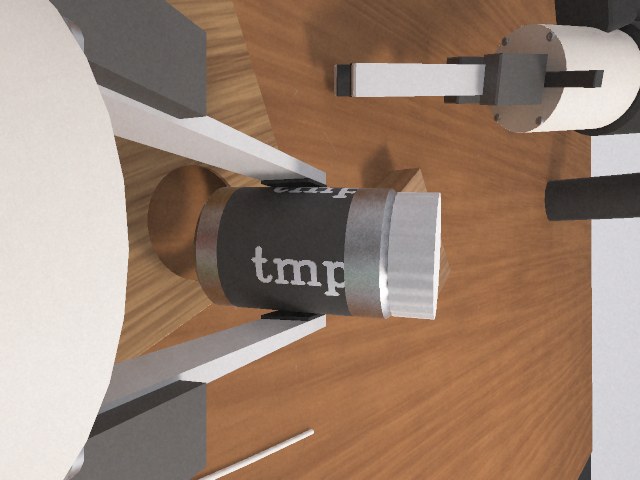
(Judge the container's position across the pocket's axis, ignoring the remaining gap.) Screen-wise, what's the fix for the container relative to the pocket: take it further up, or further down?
Take it further up on the screen.

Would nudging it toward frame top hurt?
No

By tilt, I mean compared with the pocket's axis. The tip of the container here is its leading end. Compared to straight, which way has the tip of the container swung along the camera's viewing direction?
Toward the camera

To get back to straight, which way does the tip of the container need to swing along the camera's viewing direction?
Away from the camera

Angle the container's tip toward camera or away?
away

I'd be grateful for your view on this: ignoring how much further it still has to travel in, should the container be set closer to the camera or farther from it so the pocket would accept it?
farther

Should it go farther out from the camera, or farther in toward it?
Farther out from the camera, 2.7 mm.

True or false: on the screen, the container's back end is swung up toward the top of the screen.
False

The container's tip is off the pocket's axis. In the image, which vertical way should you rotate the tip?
Down
